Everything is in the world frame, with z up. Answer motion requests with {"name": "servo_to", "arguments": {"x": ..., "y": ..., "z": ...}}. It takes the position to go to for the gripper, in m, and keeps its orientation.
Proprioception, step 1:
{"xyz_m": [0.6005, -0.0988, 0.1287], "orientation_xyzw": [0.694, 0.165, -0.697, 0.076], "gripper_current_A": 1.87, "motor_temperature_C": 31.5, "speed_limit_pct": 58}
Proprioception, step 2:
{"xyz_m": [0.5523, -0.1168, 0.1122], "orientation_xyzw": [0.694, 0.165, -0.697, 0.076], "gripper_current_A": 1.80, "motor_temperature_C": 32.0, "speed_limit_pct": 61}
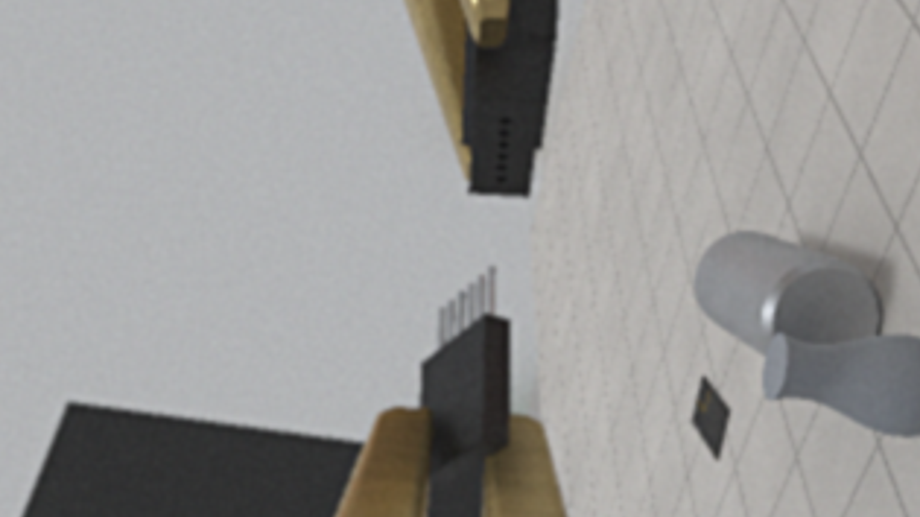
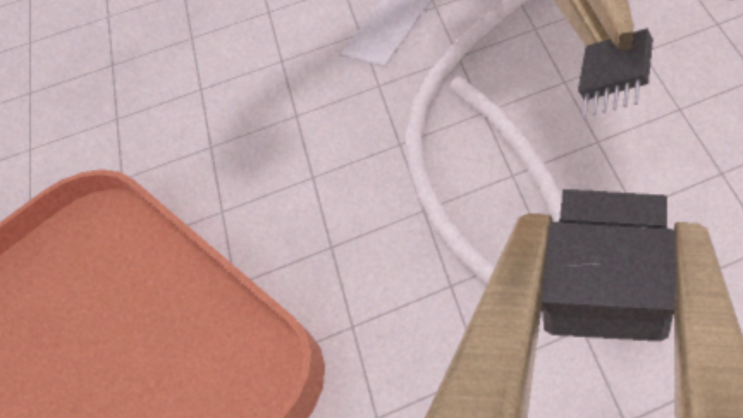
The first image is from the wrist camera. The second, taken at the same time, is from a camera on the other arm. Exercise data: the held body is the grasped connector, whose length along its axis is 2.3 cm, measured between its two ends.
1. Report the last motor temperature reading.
32.0 C
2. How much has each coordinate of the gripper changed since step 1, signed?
[-0.0482, -0.0180, -0.0165]
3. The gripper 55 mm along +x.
{"name": "servo_to", "arguments": {"x": 0.6073, "y": -0.1168, "z": 0.1122}}
